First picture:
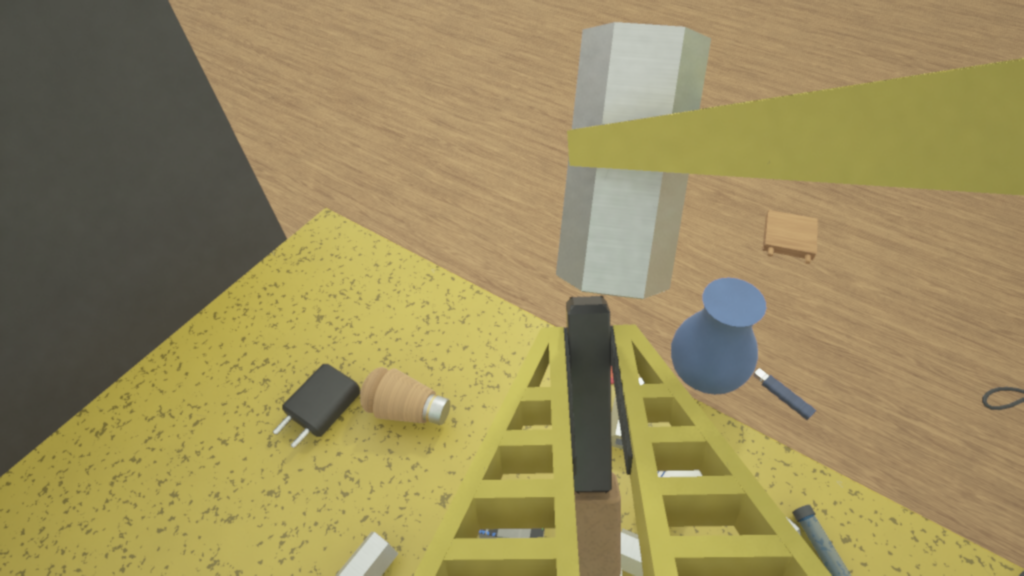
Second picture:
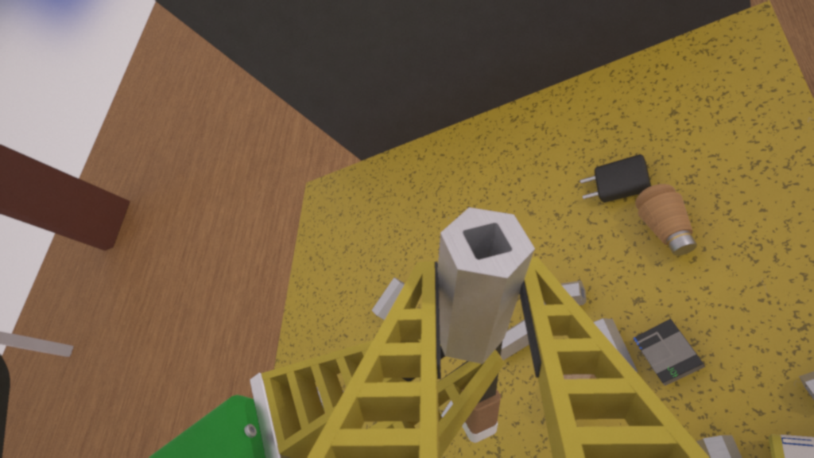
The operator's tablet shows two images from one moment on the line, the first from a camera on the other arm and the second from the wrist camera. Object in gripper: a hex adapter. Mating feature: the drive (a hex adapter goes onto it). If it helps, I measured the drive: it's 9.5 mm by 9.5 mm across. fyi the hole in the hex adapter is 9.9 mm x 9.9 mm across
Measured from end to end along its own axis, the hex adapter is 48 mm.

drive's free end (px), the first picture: (587, 300)
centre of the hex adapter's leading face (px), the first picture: (611, 282)
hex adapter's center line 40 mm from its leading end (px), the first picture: (639, 79)
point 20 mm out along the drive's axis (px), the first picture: (585, 212)
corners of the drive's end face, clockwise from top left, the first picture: (569, 296), (603, 294), (606, 305), (570, 306)
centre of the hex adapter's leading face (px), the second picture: (468, 331)
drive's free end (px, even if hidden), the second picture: (486, 322)
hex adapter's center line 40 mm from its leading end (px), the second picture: (483, 259)
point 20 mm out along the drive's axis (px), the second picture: (489, 285)
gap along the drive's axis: 6.7 mm
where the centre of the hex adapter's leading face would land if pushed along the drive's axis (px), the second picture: (467, 343)
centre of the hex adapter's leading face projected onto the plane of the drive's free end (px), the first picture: (612, 313)

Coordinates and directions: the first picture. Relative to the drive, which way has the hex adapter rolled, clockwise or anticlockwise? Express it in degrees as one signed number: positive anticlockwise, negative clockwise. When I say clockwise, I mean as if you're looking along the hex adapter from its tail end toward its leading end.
-6

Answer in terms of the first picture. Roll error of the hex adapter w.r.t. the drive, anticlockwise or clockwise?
clockwise

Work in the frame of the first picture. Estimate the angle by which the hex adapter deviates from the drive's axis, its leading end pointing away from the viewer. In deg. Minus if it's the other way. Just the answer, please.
-1

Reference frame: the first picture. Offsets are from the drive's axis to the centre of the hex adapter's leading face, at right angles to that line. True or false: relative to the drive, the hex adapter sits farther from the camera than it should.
False

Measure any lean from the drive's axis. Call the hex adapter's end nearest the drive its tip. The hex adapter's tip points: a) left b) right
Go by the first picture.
a

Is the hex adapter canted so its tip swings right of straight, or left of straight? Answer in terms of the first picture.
Left

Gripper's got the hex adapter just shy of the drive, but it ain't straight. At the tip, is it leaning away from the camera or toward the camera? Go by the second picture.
Away

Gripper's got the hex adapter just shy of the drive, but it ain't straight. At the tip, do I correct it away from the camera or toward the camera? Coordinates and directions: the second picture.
Toward
